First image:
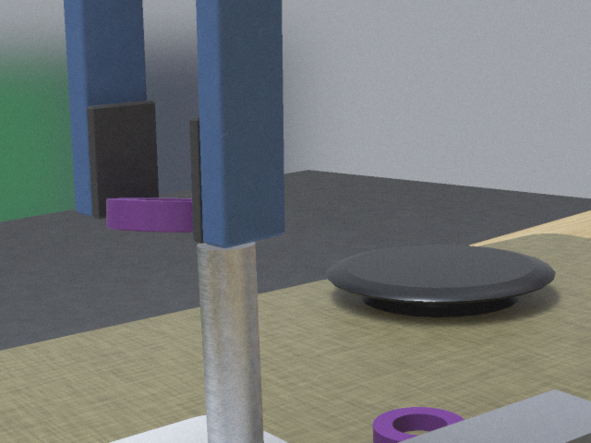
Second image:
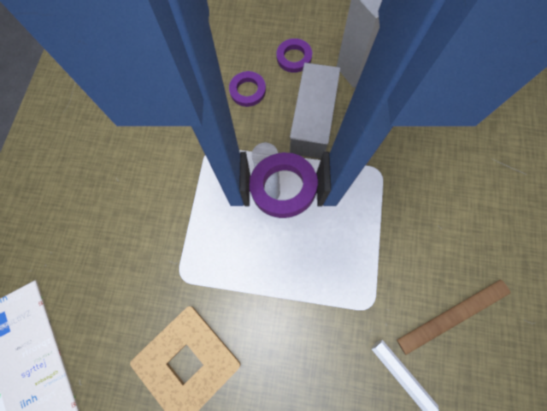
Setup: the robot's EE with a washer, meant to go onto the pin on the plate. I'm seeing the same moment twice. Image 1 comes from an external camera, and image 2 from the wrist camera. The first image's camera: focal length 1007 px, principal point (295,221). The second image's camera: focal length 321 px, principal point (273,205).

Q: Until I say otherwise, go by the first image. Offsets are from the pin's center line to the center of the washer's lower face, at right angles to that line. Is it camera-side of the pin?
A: Yes.

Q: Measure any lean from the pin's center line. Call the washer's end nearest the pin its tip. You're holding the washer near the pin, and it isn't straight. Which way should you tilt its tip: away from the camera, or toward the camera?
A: away

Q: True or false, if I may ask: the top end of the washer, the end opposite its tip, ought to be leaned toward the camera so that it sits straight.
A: True

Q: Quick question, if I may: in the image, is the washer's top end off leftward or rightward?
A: It is off 3.7° rightward.

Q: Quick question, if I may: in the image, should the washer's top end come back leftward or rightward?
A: It should come back 3.7° leftward.

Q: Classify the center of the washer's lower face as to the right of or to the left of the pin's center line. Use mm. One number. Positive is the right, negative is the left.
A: -9.3
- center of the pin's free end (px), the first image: (226,244)
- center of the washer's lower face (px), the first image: (181,228)
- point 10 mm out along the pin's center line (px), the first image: (224,199)
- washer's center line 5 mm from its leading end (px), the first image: (181,203)
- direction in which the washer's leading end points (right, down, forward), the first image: [-0.02, 1.00, 0.04]
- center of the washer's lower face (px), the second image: (283,187)
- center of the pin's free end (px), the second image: (264,154)
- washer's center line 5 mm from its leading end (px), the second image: (283,182)
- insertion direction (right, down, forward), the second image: [0.04, 0.27, 0.96]
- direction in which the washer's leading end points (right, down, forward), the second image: [0.10, 0.40, 0.91]
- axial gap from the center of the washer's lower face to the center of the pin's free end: 7.9 mm
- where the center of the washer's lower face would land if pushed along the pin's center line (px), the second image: (283,193)
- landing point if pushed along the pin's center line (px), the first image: (183,266)
